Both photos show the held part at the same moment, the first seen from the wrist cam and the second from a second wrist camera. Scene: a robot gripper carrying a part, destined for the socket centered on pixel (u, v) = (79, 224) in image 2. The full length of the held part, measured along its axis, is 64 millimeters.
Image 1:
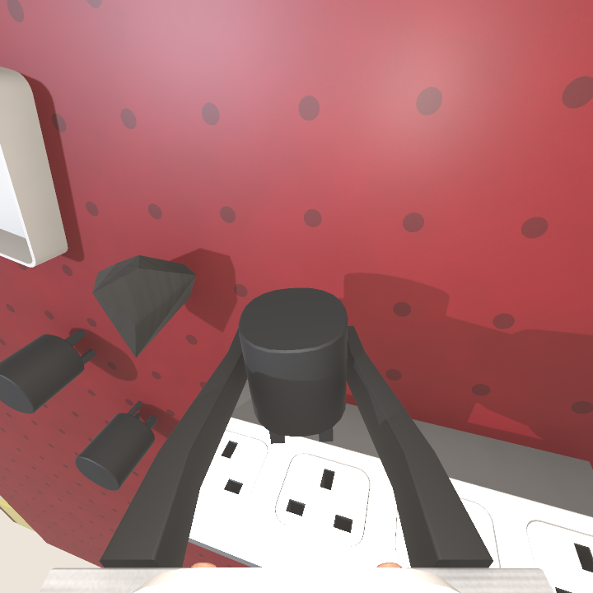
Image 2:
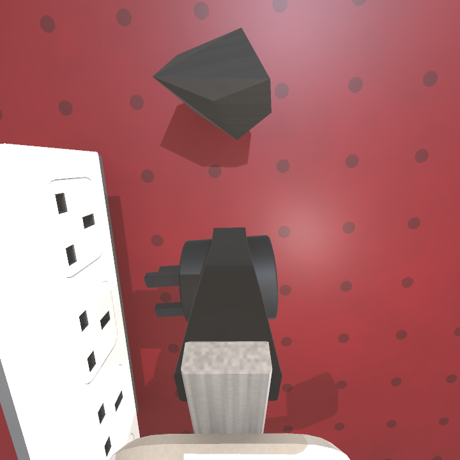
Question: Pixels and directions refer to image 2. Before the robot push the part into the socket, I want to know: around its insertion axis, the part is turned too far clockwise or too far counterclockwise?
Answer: Too far counterclockwise
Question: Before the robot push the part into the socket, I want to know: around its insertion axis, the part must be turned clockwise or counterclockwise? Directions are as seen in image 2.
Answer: Clockwise
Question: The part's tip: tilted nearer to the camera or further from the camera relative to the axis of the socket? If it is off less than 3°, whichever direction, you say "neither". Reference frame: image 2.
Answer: neither
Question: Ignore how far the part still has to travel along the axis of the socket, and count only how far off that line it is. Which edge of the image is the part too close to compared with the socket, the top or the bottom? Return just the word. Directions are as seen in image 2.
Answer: bottom
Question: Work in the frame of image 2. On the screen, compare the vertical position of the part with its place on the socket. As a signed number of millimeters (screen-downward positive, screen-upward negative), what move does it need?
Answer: -30 mm
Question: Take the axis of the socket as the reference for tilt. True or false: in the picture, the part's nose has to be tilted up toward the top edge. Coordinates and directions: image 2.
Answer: True
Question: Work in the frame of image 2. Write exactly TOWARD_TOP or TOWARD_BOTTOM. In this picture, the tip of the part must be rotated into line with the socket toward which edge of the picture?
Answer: TOWARD_TOP
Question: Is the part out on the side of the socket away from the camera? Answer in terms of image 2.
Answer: Yes
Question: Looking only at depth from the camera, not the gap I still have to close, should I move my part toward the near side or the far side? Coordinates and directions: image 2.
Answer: Toward the near side.
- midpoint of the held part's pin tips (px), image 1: (301, 421)
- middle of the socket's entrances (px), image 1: (222, 462)
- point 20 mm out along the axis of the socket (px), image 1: (217, 438)
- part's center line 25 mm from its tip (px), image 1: (298, 385)
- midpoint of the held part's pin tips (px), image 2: (155, 283)
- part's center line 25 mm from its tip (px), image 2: (200, 280)
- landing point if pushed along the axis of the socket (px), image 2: (109, 283)
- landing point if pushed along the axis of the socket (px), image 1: (301, 452)
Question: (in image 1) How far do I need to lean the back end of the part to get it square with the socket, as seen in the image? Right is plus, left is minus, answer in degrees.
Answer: 3°
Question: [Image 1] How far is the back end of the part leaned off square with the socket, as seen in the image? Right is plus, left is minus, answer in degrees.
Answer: -3°
